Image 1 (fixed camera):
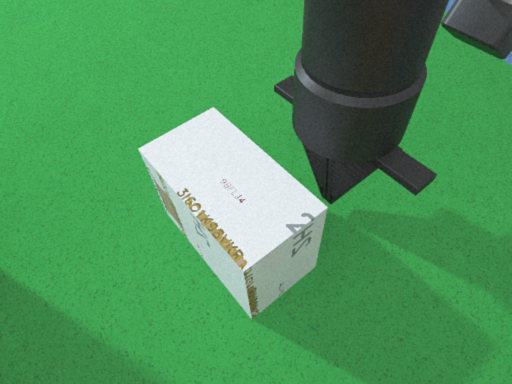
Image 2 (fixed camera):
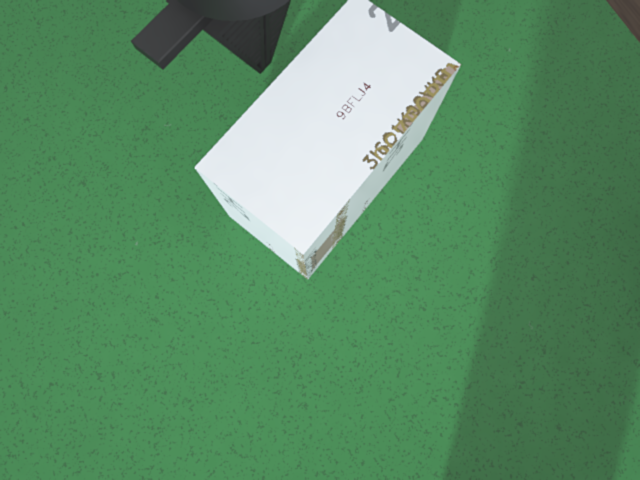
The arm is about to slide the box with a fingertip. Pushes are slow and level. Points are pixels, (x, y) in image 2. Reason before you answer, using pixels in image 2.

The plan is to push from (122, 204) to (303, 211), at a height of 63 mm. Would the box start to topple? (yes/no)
Center of mass: (329, 150)
The push is 63 mm up, and the edge of the base is 56 mm past the center of mass.
Tipping takes table friction over about 0.9, and most tables have less.
Answer: no
